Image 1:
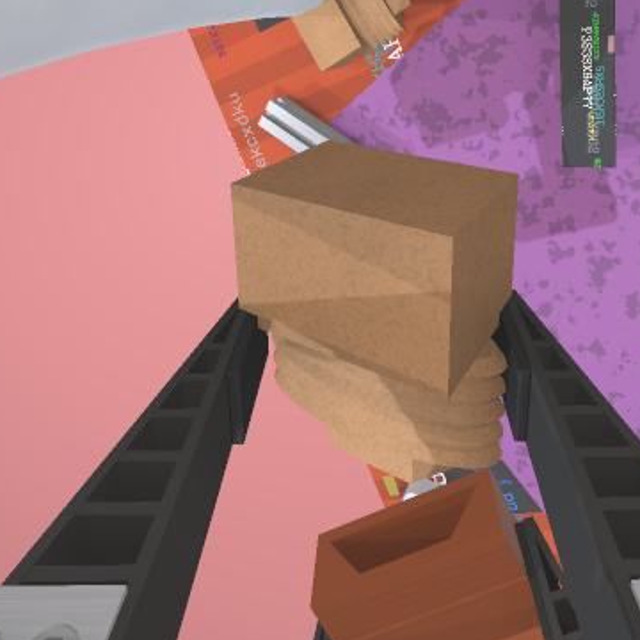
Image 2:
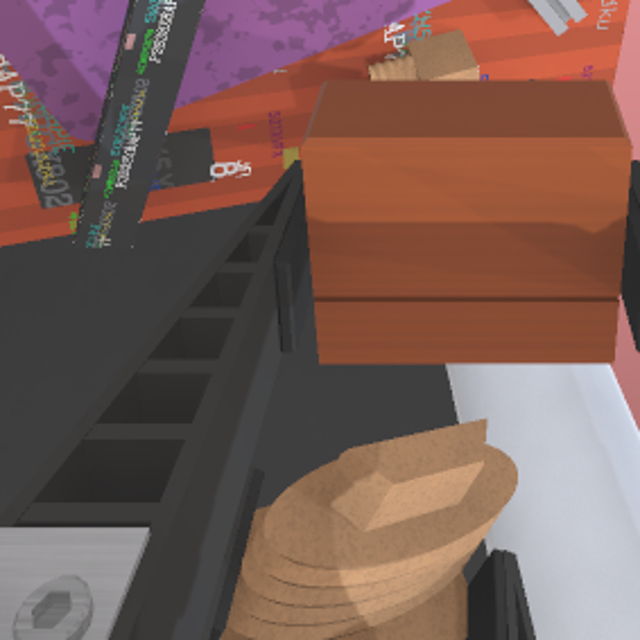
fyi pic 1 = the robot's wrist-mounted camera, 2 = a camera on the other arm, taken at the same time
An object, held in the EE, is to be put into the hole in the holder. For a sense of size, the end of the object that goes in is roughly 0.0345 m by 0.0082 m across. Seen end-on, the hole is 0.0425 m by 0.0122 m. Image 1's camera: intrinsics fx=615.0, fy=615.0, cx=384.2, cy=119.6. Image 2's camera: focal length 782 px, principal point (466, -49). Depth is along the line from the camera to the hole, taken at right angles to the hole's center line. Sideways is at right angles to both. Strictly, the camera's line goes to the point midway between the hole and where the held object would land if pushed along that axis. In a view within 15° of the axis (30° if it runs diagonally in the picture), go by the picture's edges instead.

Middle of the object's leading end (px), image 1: (378, 452)
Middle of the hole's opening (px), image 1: (403, 533)
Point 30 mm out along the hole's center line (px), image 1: (349, 442)
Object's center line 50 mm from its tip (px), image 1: (377, 256)
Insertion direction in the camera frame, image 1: [0.43, 0.88, 0.22]
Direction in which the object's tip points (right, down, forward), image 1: [0.00, 0.96, 0.26]
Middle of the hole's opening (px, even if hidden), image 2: (466, 318)
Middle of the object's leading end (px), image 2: (431, 451)
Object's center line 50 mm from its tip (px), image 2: (329, 615)
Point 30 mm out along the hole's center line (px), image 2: (466, 439)
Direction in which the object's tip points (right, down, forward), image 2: [0.43, -0.86, -0.28]
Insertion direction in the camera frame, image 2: [0.00, -0.94, -0.34]
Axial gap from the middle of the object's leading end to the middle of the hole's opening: 28 mm
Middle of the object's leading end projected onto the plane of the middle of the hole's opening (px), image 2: (429, 338)
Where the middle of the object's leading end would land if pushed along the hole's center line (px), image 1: (428, 540)

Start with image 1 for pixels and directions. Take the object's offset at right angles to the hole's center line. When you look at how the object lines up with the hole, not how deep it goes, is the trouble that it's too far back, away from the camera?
No

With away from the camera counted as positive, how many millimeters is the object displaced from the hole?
-6 mm

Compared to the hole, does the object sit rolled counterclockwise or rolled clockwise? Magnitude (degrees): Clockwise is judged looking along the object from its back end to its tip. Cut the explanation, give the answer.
Clockwise, 31°

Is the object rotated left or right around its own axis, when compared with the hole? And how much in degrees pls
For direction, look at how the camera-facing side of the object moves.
Left, 31°

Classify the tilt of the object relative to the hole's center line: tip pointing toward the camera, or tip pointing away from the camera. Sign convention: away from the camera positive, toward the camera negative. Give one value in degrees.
+12

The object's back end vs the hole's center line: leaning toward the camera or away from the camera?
Toward

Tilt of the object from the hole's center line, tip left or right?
Left
